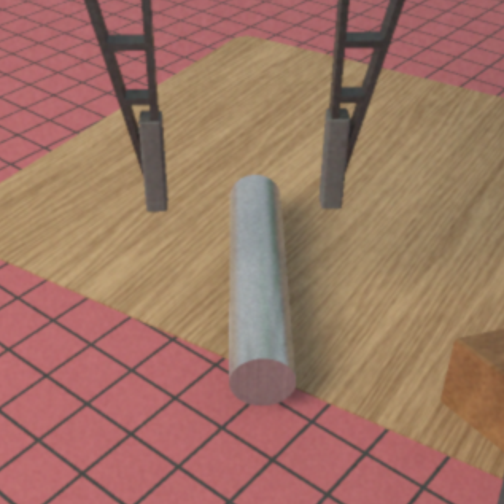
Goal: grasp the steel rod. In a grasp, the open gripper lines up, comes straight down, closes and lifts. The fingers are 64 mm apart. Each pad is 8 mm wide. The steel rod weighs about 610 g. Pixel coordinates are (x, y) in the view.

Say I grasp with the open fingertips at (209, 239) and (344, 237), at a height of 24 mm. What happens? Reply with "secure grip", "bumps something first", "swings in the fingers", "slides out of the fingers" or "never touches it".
slides out of the fingers
